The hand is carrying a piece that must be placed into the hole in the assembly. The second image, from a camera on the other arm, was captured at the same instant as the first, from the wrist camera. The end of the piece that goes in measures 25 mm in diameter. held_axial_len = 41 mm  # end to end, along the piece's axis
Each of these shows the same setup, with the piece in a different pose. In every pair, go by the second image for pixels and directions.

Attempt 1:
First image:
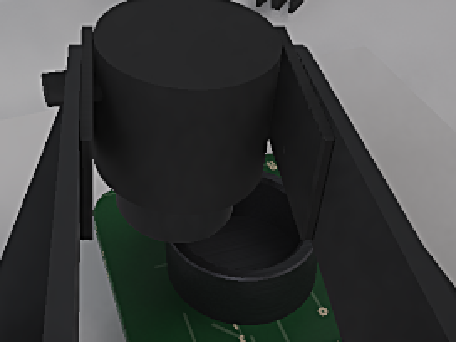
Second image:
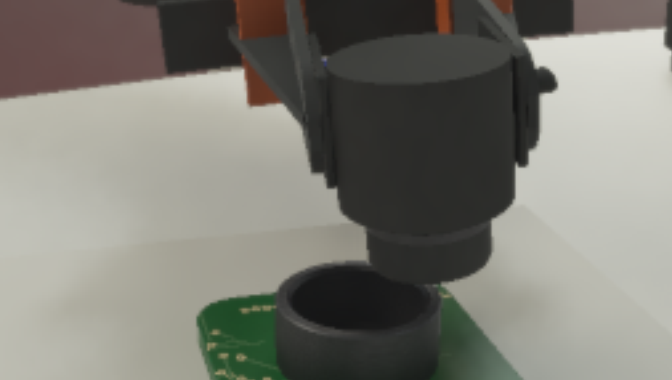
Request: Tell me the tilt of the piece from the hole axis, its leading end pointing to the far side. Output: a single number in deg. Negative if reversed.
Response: 1
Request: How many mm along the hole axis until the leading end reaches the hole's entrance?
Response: 8 mm

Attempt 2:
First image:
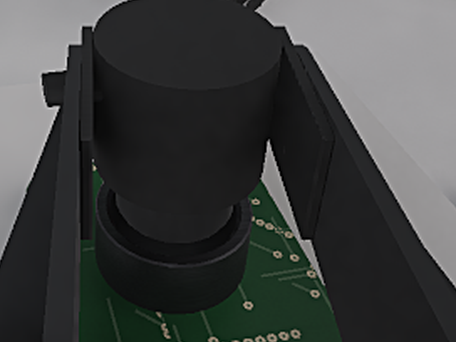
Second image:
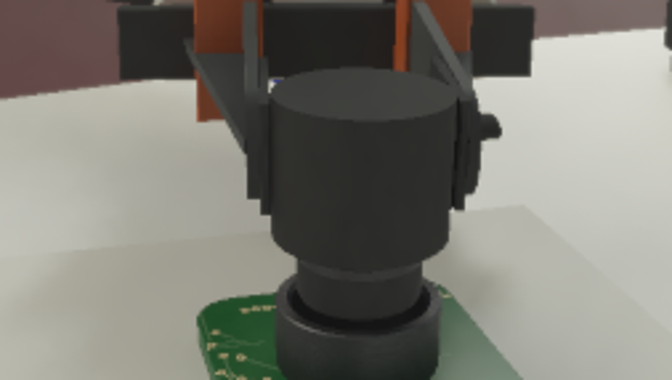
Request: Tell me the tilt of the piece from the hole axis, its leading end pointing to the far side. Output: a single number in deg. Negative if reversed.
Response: 0
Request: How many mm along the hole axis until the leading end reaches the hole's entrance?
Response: 1 mm

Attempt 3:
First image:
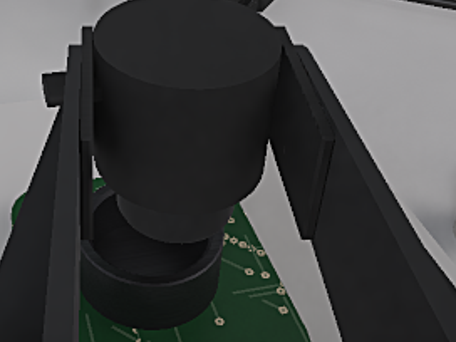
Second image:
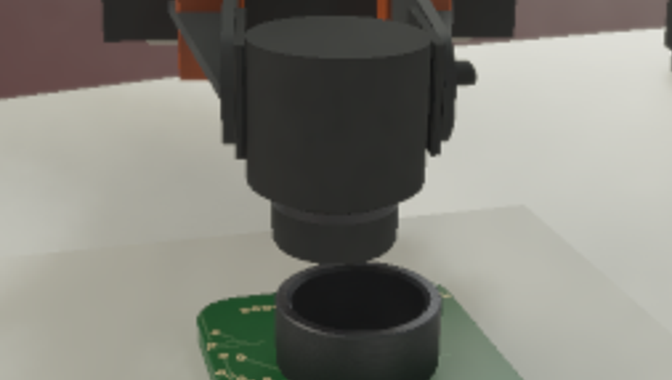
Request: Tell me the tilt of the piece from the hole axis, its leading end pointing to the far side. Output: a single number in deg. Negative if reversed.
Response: 0
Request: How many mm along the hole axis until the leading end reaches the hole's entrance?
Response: 11 mm

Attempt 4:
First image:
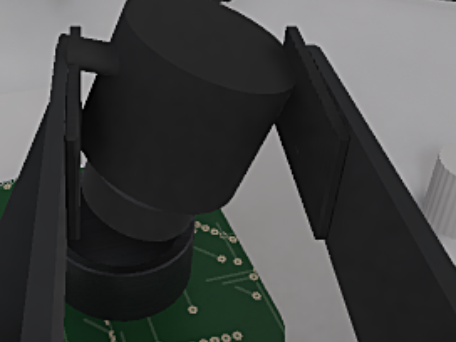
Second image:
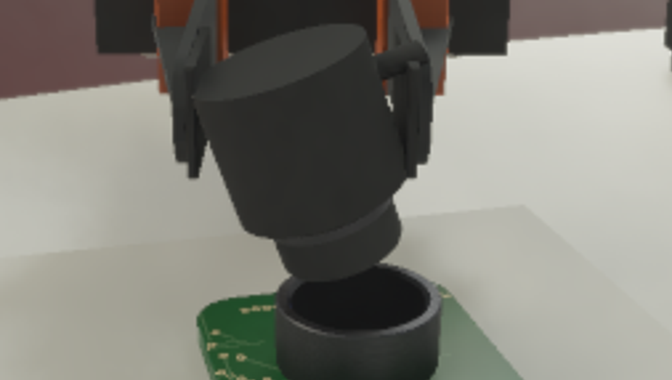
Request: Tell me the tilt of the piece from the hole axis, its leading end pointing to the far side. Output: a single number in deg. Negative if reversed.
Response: 3
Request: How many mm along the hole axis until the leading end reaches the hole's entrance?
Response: 9 mm
